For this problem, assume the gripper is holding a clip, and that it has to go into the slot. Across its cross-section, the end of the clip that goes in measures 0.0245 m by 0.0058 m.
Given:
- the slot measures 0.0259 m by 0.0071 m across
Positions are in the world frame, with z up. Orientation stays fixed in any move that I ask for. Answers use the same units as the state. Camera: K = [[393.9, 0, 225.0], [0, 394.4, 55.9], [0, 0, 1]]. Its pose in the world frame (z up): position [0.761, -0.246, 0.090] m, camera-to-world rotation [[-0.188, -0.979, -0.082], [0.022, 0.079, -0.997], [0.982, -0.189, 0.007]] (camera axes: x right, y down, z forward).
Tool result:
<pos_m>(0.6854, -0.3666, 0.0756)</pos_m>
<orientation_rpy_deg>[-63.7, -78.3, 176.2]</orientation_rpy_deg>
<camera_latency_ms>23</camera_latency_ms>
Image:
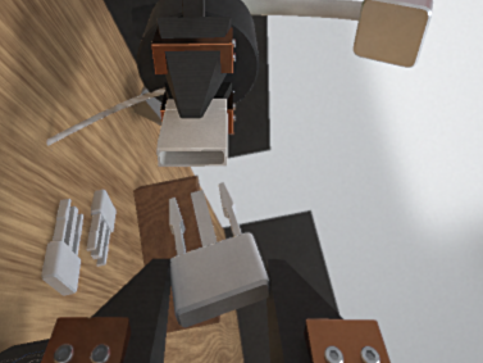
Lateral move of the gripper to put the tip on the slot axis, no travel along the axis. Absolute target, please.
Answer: (0.6940, -0.3633, 0.0742)
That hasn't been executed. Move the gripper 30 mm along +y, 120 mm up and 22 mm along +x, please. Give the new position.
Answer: (0.7074, -0.3366, 0.1956)
